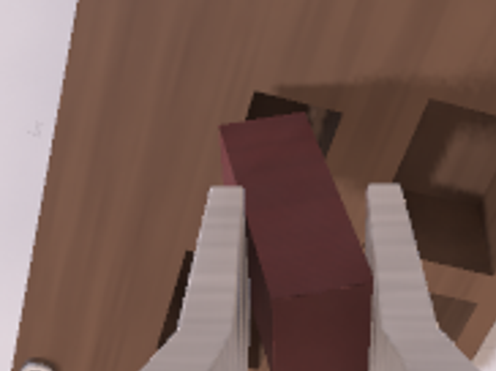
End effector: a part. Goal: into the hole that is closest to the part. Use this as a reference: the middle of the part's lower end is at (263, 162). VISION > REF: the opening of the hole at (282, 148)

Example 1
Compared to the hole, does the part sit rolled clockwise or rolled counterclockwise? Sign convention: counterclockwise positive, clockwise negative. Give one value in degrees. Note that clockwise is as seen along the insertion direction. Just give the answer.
+18
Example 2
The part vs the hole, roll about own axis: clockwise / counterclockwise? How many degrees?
counterclockwise, 18 degrees
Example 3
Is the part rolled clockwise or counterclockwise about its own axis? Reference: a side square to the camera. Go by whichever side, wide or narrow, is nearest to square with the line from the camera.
clockwise
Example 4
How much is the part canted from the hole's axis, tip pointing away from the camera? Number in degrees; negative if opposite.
-3
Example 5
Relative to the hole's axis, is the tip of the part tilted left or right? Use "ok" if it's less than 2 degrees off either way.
left
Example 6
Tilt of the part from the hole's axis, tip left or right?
left
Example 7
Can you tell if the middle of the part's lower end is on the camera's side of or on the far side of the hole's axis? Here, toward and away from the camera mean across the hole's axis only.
camera's side
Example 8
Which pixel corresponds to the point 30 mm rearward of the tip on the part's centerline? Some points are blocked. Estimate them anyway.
(309, 295)
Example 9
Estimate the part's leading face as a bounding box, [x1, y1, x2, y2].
[218, 111, 304, 211]
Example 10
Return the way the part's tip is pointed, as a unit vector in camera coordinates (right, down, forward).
[-0.23, -0.63, 0.74]
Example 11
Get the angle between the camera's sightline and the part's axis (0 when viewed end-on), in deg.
40 degrees
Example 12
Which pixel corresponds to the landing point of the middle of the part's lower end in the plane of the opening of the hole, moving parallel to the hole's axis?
(264, 128)
